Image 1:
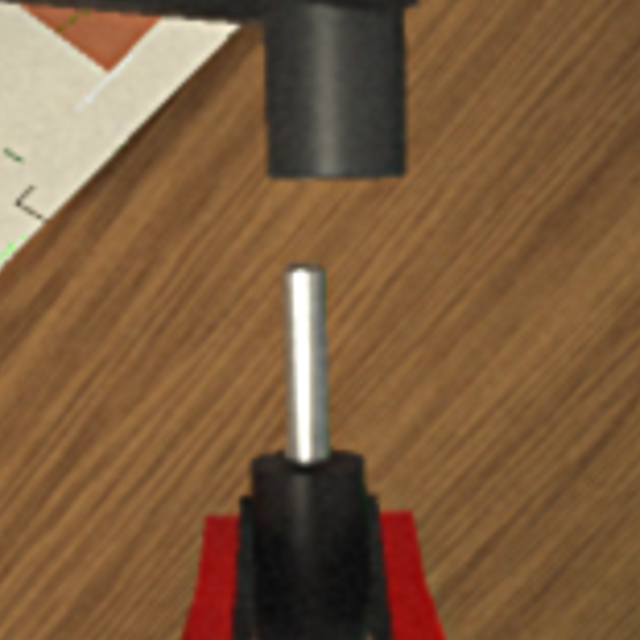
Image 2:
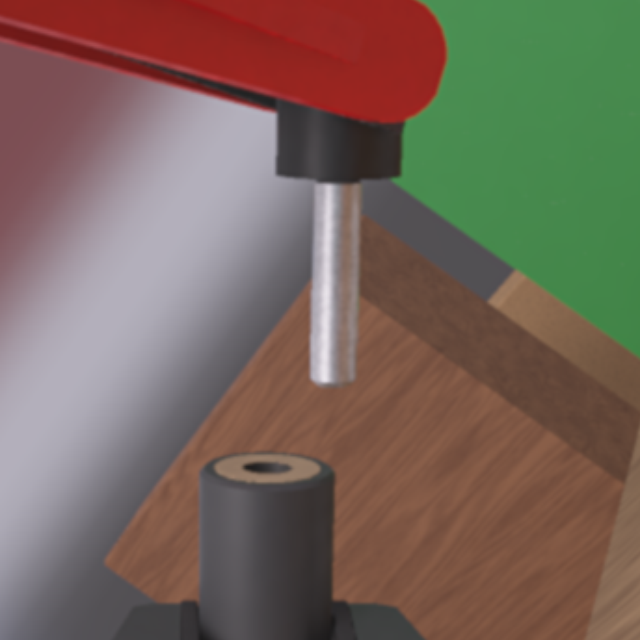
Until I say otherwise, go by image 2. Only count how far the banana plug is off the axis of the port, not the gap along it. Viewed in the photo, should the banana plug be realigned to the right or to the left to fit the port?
Left
